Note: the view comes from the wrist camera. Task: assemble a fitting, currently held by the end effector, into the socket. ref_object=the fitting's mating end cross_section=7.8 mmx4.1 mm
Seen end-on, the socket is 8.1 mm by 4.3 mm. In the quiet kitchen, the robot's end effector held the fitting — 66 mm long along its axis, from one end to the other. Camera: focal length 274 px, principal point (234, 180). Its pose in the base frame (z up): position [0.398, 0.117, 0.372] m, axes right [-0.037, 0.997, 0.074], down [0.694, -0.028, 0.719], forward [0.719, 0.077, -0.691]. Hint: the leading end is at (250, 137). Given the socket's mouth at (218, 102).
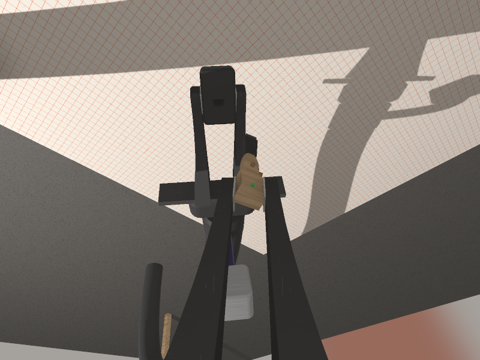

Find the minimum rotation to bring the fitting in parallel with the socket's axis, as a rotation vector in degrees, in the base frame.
[-7, -8, -2]

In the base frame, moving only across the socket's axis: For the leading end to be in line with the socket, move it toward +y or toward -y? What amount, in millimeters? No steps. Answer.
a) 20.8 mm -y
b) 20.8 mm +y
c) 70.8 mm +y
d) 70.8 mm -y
a

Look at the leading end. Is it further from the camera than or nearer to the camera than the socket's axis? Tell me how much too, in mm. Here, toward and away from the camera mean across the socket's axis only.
further, 28.4 mm

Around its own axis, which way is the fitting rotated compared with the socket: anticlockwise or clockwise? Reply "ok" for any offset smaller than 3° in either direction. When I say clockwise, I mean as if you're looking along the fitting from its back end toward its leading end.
clockwise

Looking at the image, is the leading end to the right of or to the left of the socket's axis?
right

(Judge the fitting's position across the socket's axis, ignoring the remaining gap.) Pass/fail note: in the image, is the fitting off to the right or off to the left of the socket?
Off to the right

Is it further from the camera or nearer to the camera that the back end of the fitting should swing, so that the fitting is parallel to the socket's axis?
nearer

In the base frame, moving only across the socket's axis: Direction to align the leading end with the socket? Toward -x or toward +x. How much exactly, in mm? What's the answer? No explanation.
-x, 22.0 mm

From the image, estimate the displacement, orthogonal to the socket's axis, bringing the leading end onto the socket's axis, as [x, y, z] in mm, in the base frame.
[-22.0, -20.8, -7.4]

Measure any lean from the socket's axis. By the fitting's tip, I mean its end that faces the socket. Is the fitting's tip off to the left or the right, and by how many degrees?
The right, 10°

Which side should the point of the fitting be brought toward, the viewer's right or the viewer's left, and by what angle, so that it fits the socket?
The viewer's left, 10°

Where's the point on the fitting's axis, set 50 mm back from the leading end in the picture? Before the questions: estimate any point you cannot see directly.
(249, 180)

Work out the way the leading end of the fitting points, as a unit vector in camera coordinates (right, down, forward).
[0.05, -0.58, 0.81]

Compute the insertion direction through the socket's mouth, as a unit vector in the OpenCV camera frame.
[-0.08, -0.46, 0.88]

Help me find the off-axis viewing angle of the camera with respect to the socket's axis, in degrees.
12°

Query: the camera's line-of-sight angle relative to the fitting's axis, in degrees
27°

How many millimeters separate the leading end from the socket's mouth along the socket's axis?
Can't tell exactly from nearly end-on: roughly 0 to 9 mm. A look from the side would help.

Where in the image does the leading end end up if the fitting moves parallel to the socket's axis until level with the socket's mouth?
(249, 137)

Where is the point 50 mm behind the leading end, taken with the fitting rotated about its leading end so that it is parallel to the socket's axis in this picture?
(262, 168)
